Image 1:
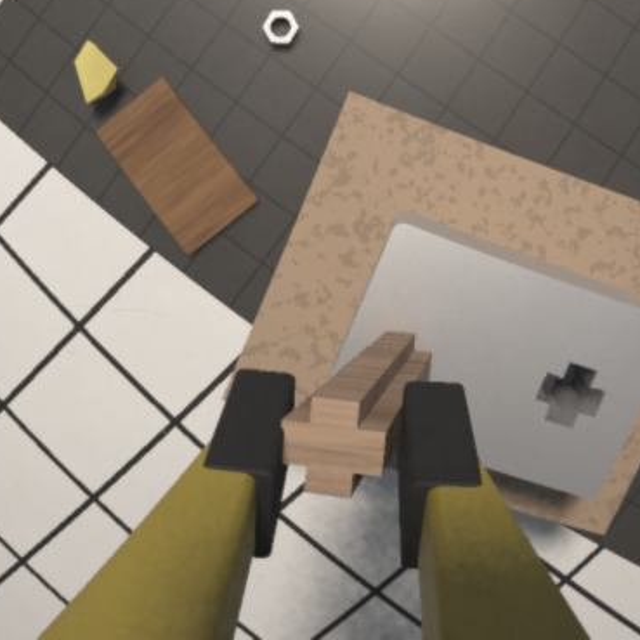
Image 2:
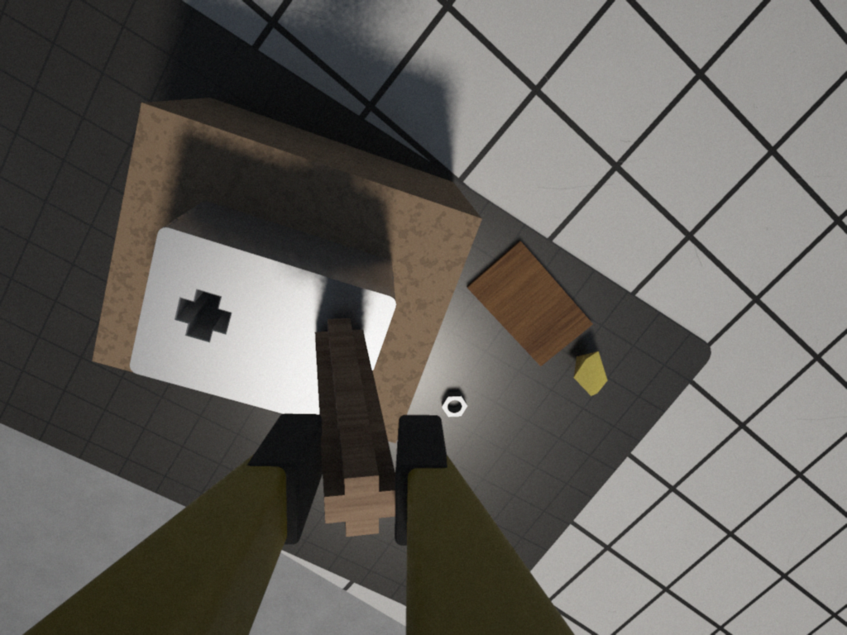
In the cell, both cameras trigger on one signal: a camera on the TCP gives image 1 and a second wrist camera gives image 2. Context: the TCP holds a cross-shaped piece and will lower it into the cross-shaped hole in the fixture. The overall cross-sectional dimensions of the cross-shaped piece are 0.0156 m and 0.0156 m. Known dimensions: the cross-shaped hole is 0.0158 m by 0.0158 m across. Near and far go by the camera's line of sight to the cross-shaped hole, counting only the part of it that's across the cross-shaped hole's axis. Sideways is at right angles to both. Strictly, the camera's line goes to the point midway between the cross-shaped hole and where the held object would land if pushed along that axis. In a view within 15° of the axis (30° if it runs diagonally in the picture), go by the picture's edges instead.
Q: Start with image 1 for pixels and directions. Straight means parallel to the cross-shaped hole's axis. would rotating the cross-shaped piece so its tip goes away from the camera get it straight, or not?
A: no
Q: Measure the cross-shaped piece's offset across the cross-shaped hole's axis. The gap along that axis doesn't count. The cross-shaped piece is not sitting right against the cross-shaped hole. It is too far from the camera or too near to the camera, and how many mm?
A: Too near to the camera, by 23.1 mm.
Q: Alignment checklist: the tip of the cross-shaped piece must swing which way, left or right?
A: left
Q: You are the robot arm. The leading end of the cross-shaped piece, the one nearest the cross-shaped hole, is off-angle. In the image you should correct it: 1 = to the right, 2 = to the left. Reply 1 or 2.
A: 2
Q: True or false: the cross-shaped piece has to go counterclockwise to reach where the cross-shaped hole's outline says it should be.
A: False.
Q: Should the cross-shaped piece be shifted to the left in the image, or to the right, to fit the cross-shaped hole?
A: It should be shifted to the right.
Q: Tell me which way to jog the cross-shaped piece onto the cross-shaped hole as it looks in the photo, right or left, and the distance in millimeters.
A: Right, 36.9 millimeters
